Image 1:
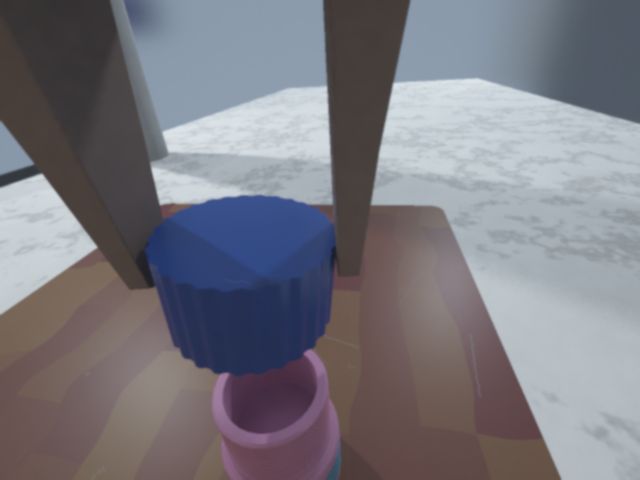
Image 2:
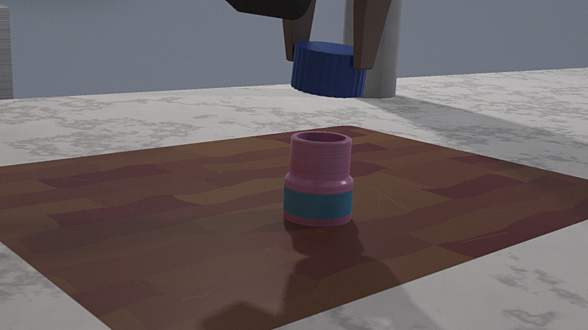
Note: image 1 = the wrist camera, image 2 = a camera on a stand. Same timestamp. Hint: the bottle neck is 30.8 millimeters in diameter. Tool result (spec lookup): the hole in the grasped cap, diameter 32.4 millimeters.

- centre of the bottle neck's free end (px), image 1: [270, 384]
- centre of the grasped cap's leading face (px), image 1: [253, 306]
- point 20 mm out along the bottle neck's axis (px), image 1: [258, 331]
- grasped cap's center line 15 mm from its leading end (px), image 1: [249, 255]
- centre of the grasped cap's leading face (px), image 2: [327, 89]
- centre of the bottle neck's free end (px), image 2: [321, 136]
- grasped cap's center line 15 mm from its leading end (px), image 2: [330, 59]
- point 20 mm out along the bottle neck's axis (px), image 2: [323, 97]
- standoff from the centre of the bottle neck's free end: 23.9 mm
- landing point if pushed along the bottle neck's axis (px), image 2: [324, 135]
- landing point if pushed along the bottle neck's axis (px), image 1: [268, 370]

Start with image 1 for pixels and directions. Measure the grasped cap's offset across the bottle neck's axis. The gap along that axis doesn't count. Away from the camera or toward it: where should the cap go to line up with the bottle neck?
Toward it

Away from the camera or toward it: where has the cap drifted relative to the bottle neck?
Away from it

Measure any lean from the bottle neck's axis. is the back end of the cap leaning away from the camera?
no

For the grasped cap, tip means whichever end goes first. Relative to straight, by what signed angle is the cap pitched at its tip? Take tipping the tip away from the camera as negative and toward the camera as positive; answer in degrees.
-2.9°

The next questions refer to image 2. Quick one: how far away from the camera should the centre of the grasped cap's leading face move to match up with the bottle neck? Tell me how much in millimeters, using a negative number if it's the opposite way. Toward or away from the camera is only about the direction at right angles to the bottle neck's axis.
-4.0

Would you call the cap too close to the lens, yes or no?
No

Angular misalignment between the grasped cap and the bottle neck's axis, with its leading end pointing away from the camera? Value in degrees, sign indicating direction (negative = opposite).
4.4

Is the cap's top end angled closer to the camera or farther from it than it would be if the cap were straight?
It's angled closer to the camera.
